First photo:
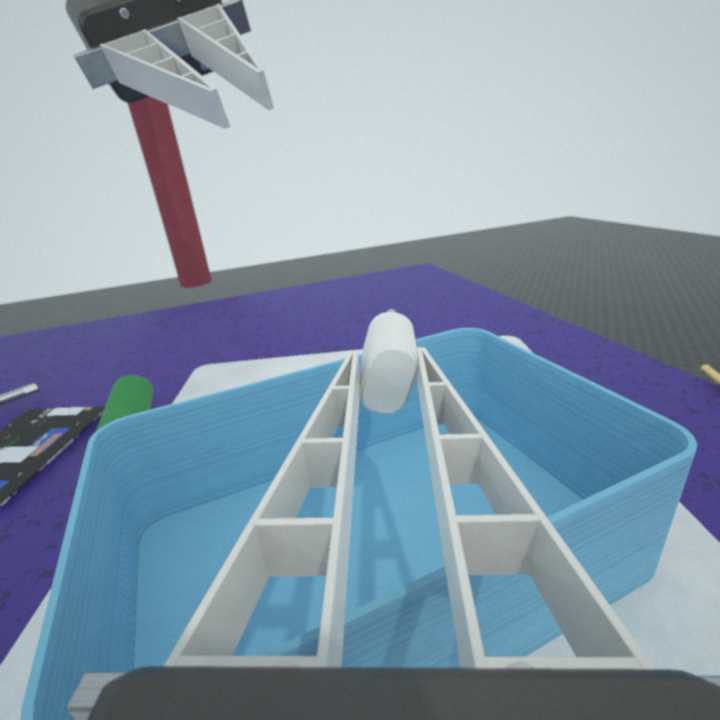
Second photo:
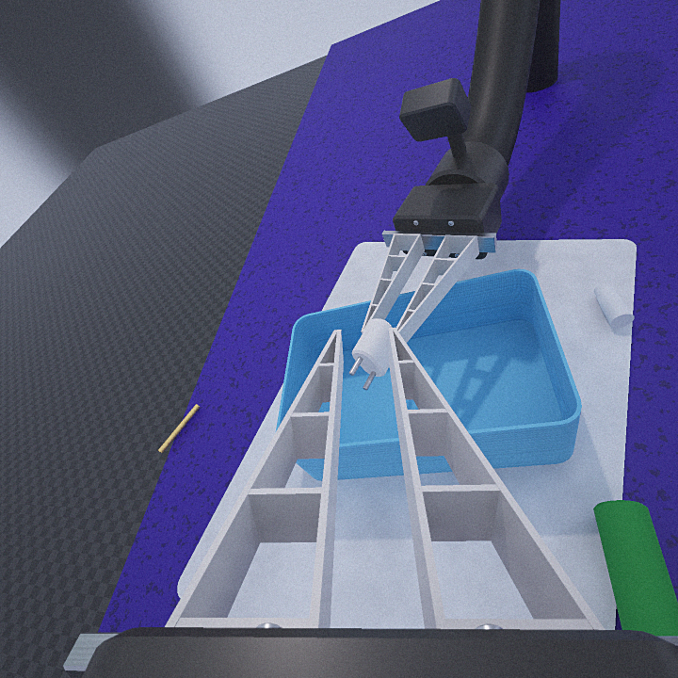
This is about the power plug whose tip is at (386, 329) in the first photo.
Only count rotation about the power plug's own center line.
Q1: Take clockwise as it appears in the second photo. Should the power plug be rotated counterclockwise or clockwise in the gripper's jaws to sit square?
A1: Clockwise
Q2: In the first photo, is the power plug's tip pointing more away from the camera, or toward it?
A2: Away
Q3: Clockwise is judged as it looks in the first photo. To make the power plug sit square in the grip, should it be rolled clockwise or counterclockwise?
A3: Counterclockwise
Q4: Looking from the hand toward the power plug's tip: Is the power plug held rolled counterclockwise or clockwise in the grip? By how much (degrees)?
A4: 17.2 degrees clockwise
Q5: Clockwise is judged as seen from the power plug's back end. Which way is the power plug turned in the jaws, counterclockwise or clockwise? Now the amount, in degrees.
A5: 17.2 degrees clockwise
